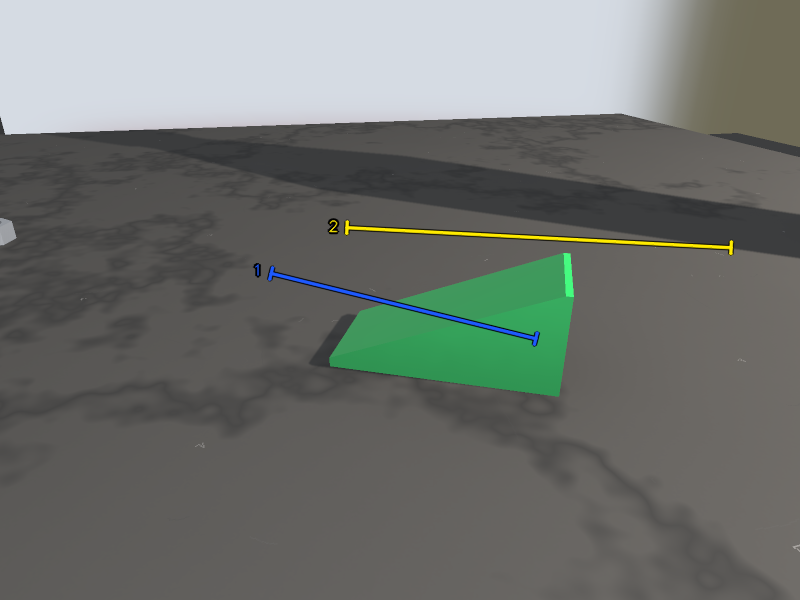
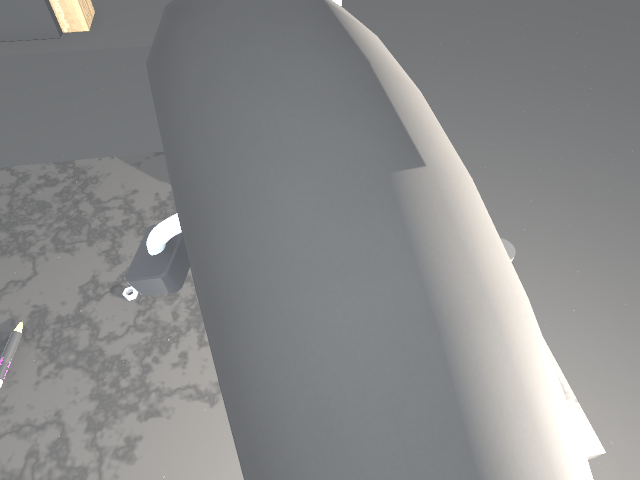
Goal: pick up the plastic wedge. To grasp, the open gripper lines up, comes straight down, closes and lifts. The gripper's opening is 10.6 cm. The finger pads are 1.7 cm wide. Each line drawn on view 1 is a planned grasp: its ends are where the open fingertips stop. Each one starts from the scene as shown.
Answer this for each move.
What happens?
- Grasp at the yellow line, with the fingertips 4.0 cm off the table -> The fingers miss it, and close on air.
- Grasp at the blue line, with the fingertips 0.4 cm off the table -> A finger hits the plastic wedge on the way in.
